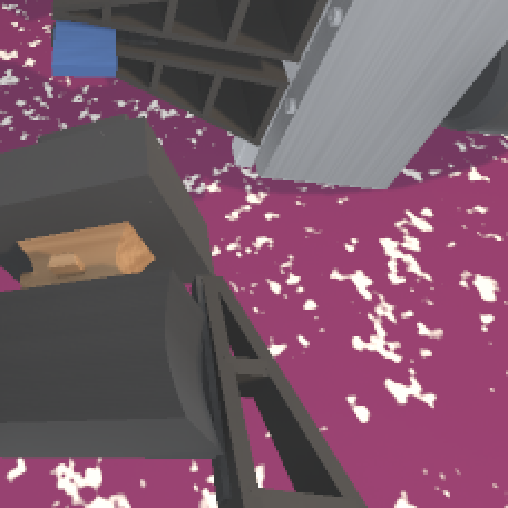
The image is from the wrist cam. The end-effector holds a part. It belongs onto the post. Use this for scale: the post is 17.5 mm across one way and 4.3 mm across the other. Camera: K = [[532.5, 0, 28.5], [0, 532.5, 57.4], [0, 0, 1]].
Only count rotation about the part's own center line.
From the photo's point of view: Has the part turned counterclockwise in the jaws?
Yes
